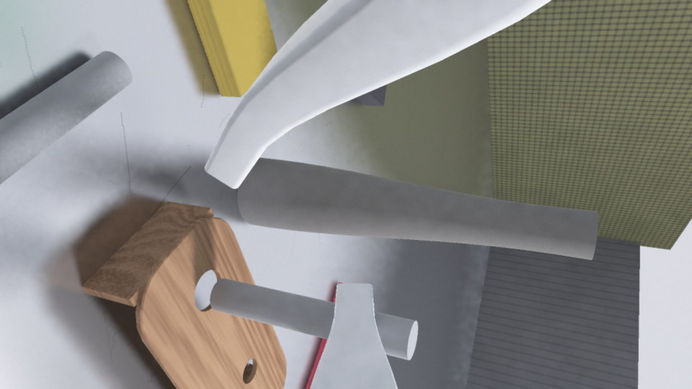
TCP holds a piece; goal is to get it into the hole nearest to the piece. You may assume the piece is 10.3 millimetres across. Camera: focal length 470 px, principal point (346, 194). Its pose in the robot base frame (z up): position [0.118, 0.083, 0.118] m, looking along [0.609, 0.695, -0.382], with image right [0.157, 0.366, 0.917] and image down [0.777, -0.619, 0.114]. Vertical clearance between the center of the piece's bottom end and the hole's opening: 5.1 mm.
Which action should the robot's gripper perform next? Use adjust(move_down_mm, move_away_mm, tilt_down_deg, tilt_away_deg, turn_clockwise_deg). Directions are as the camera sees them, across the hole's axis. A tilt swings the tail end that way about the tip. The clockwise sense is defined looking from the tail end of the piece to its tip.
adjust(-0.3, 0.5, 0, 0, 0)
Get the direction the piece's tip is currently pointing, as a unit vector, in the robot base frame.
[0.00, 0.00, -1.00]
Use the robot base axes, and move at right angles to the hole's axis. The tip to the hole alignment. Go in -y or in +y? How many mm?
+y, 1 mm
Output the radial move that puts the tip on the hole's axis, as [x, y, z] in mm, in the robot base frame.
[0.3, 0.5, 0.0]
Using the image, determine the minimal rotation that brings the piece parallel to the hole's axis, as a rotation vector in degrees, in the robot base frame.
[0, 0, 0]
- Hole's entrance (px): (208, 290)
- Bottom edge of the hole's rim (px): (202, 311)
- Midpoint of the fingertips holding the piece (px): (354, 317)
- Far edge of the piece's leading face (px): (229, 296)
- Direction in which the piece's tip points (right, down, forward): [-0.92, -0.11, 0.38]
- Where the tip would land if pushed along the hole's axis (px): (207, 291)
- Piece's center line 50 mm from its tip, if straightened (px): (369, 329)
